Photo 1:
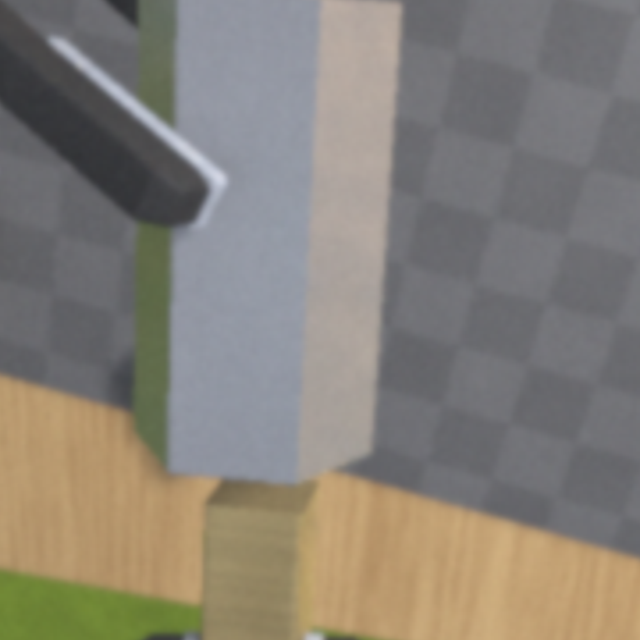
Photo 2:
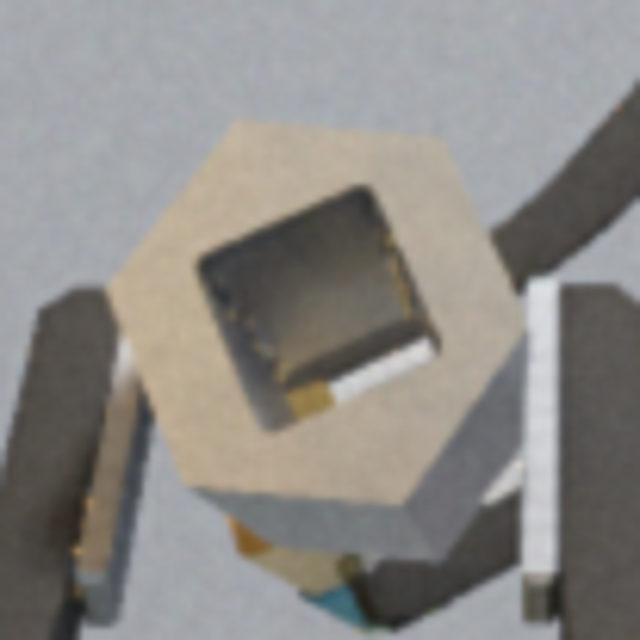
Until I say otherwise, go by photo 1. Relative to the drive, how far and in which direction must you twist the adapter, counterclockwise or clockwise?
Twist it 3.6° clockwise.
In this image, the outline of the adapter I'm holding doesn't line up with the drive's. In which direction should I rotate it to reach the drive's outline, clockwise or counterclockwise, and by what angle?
Clockwise, 3.6°.
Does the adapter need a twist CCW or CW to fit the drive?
It needs a 3.6° twist CW.
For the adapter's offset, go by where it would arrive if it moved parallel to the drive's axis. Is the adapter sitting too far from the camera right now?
No
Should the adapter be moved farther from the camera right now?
Yes
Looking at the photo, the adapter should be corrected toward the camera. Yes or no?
No
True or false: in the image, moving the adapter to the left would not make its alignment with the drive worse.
False
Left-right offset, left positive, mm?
1 mm
